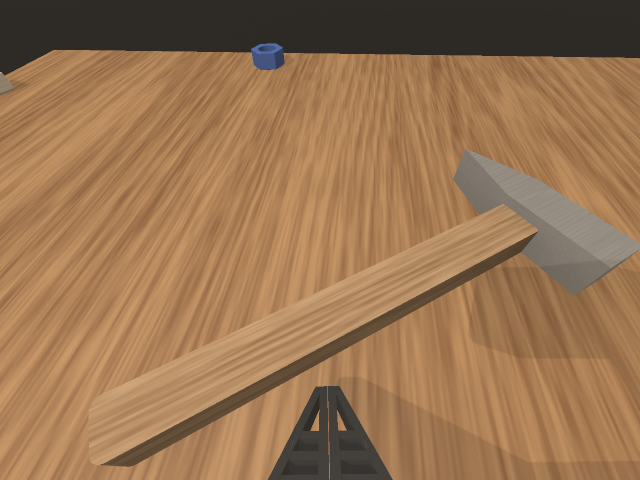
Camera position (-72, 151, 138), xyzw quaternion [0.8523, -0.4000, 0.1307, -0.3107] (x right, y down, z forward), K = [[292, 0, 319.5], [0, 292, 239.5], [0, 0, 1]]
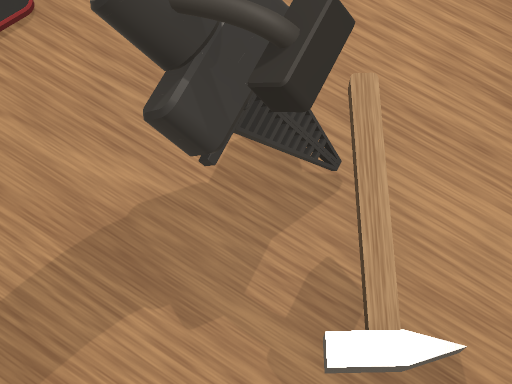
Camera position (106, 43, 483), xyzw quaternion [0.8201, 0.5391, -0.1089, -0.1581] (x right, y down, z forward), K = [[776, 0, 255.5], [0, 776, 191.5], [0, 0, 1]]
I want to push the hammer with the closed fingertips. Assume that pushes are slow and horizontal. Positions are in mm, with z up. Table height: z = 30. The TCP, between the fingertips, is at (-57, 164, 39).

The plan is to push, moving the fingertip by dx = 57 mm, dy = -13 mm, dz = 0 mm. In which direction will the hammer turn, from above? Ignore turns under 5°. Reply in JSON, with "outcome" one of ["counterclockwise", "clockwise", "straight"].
{"outcome": "straight"}

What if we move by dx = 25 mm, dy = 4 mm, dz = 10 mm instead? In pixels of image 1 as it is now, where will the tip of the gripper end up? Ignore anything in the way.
(365, 312)
